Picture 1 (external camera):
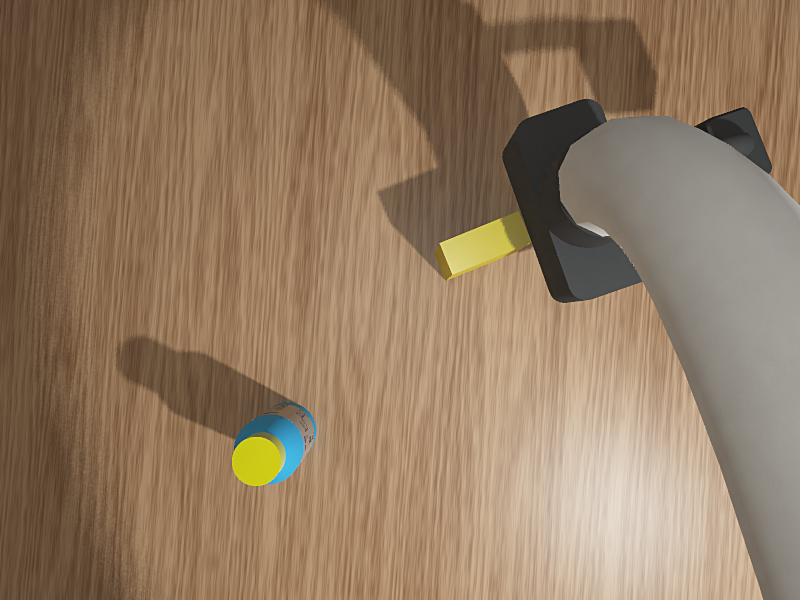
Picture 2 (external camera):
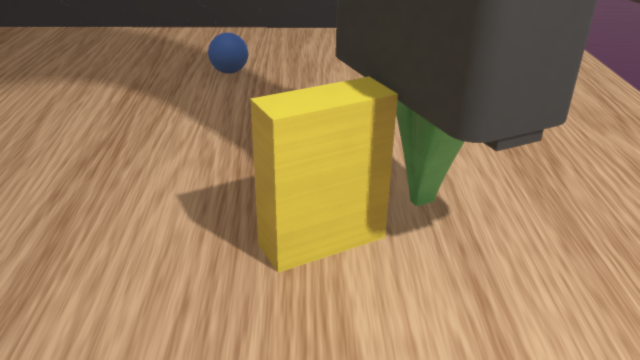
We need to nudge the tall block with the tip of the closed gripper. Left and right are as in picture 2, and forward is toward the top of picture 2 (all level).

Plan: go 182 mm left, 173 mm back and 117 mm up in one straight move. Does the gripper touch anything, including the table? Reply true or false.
true
